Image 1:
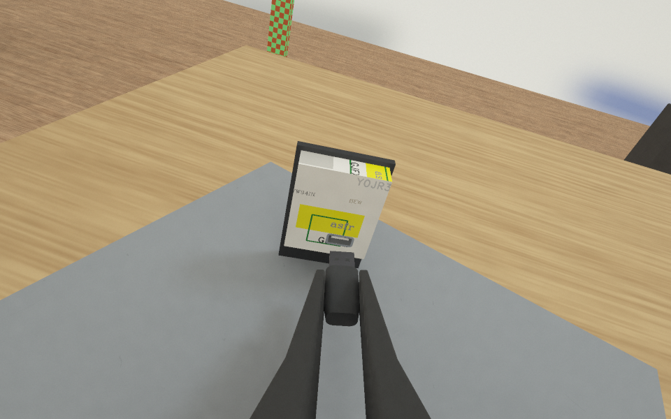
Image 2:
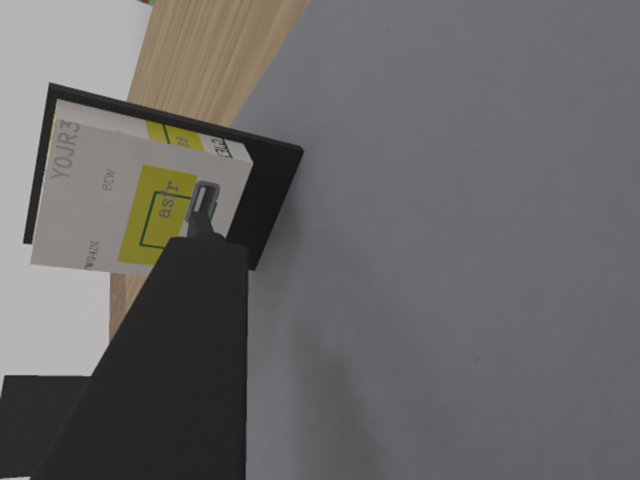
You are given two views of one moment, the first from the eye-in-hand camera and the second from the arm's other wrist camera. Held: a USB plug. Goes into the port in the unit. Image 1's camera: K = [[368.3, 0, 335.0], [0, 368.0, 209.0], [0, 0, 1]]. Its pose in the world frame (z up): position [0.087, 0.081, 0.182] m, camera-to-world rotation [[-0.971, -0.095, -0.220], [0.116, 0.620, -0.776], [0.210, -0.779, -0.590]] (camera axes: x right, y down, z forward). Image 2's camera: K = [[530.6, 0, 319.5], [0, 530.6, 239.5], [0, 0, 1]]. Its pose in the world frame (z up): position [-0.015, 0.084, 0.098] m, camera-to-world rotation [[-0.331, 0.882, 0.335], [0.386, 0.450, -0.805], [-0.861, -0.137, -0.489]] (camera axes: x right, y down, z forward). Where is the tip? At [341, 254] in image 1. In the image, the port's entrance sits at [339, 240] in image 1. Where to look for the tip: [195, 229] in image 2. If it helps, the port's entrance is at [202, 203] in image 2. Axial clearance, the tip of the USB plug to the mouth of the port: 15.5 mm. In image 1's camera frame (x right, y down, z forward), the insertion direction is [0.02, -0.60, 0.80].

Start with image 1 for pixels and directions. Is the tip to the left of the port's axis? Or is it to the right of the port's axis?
right

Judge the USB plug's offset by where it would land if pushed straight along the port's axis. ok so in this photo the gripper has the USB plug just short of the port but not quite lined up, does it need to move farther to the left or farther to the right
farther to the left

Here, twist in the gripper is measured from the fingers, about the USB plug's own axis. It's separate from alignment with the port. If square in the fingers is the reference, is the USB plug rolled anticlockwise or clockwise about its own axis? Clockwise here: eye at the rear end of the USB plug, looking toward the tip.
clockwise

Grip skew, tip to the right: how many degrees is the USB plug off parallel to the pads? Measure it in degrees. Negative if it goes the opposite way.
0

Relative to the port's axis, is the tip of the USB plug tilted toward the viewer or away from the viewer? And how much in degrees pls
0°

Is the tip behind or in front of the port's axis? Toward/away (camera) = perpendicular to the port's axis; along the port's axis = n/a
in front

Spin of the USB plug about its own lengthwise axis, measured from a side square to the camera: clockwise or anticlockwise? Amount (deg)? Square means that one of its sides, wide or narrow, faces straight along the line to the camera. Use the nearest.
clockwise, 5°

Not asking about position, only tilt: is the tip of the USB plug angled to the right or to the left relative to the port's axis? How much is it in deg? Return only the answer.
0°

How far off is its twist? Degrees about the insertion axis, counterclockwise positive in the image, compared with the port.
+7
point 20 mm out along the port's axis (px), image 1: [339, 267]
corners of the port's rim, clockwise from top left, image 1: [329, 234], [352, 238], [350, 245], [327, 241]
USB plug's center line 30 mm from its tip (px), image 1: [341, 303]
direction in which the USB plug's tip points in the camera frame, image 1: [0.01, -0.61, 0.80]
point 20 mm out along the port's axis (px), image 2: [215, 241]
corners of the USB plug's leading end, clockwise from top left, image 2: [190, 210], [207, 211], [200, 248], [184, 247]
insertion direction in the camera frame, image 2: [-0.34, -0.56, 0.75]
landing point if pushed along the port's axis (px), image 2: [187, 200]
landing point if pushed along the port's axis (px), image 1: [341, 234]
